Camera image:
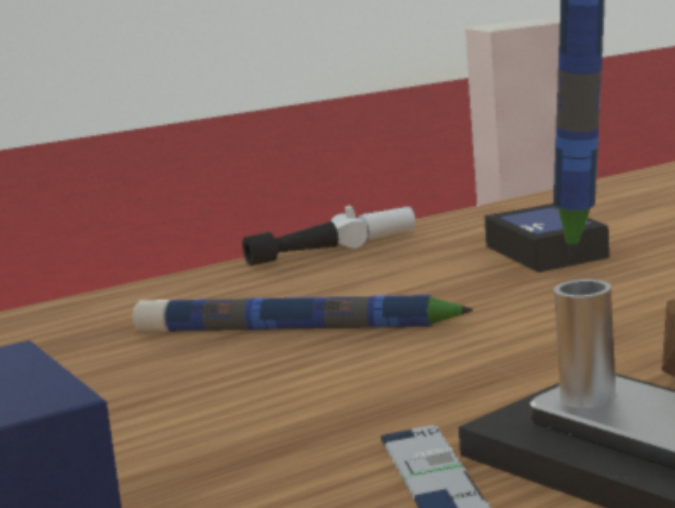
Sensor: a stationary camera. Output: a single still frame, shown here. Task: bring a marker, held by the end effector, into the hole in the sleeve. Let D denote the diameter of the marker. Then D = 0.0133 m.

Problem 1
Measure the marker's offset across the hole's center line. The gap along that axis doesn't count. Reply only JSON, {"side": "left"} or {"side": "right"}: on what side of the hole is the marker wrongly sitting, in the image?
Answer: {"side": "left"}
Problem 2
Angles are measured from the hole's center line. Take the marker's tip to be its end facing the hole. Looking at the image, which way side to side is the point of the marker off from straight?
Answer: Left
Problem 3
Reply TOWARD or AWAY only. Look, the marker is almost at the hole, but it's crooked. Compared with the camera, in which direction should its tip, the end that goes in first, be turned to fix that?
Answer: TOWARD
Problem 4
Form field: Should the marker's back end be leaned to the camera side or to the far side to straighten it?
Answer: The back end should be leaned 6.8° to the far side.
